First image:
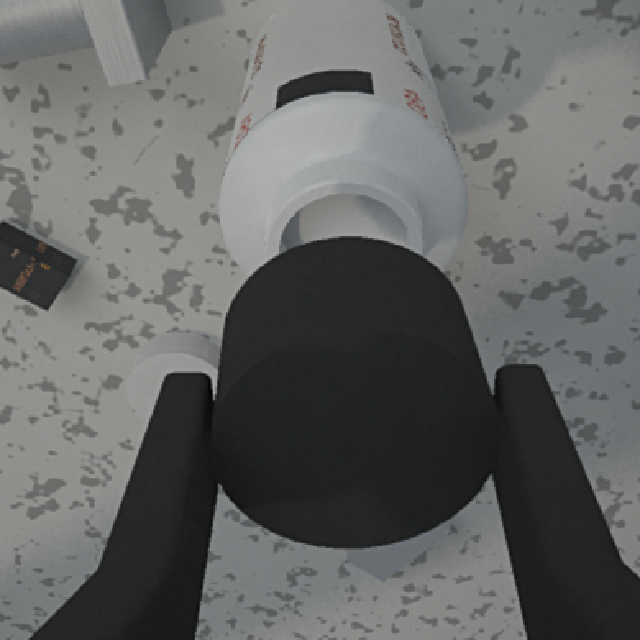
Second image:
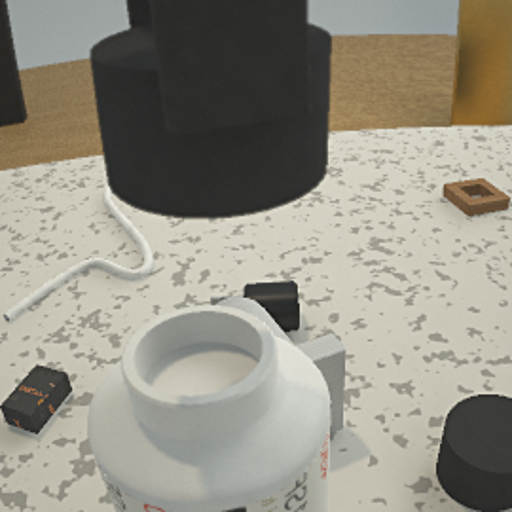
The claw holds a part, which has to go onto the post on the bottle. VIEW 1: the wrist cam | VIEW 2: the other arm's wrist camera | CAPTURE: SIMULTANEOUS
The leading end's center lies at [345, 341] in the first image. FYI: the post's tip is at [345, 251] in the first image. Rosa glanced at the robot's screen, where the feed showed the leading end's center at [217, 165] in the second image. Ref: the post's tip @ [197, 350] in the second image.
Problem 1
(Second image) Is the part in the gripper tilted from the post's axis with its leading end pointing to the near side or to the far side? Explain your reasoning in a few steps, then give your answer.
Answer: If it were straight, the part would be seen about 67° from end-on
It's seen about 65° from end-on
Its tail end leans 67 - 65 = 2° to the near side, so its leading end points to the far side
So: far side
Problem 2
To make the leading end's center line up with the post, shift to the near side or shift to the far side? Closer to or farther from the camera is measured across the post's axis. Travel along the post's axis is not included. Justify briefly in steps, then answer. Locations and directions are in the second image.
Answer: The second image: leading end at [217, 165], post at [197, 350]
The first image: leading end at [345, 341], post at [345, 251]
Let g be the gap along the axis, d the offset away from the second image's camera, and s the offset to the right in the second image
s ≈ 8.0 mm
In the second image it looks 31.6 mm out along the axis: 0.77 g + 0.63 d - 0.03 s = 31.6
In the first image it looks -0.6 mm across the axis (right is positive): -0.99 d + 0.15 s = -0.6
Solving: g = 39.9 mm, d = 1.8 mm
So: near side
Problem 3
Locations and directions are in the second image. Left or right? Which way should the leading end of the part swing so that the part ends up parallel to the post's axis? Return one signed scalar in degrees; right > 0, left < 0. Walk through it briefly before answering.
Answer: Leading end at [217, 165]
10 mm back along its center line: [214, 113]
If it were straight, that would be at [212, 112]
The difference has a component of 1.6 px right
At about 5.88 px/mm, that's 1.6 / 5.88 = 0.3 mm
Its tail end leans asin(0.3 / 10) = 2° that way, so its leading end points left
So: 2
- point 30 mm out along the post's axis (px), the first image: [349, 344]
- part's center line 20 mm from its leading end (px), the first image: [354, 430]
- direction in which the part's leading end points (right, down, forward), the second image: [-0.01, 0.78, 0.63]
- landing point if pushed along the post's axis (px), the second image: [234, 339]
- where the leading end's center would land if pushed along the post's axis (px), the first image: [340, 217]
